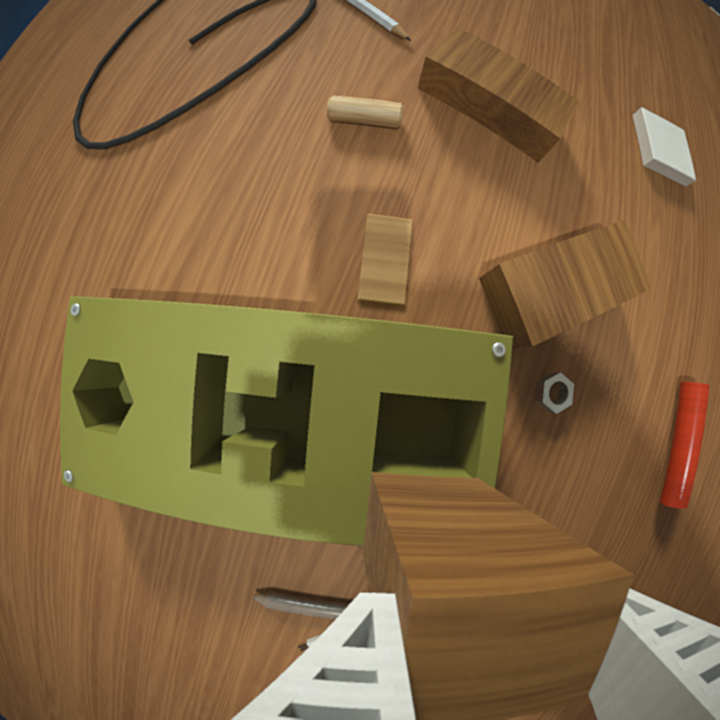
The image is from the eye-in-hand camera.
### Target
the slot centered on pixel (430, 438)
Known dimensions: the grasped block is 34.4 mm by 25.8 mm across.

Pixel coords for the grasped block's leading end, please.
[421, 514]
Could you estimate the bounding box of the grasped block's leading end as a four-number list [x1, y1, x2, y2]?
[362, 472, 478, 551]
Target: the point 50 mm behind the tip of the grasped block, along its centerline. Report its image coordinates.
[469, 590]
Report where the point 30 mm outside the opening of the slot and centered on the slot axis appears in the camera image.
[453, 459]
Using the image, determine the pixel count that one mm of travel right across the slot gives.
2.9
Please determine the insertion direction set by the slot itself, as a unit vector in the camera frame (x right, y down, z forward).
[-0.02, 0.02, 1.00]
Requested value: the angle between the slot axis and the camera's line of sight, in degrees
16°
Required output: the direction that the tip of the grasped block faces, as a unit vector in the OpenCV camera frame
[-0.04, 0.08, 1.00]
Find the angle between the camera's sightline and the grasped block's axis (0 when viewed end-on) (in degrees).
22°
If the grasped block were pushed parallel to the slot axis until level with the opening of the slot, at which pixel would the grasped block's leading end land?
[415, 502]
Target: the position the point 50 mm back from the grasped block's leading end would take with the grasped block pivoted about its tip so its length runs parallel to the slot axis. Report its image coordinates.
[464, 603]
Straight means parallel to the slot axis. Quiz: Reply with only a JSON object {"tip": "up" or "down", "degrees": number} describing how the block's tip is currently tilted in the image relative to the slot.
{"tip": "down", "degrees": 3}
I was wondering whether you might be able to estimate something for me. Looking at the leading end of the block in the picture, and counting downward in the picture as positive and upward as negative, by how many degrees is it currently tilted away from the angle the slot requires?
+3°
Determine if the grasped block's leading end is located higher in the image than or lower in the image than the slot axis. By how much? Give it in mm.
Lower, 22.6 mm
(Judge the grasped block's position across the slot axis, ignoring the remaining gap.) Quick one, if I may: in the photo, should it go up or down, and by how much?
Up, 22.6 mm
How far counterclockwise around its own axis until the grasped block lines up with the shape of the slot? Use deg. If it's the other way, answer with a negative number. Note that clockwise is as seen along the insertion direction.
0
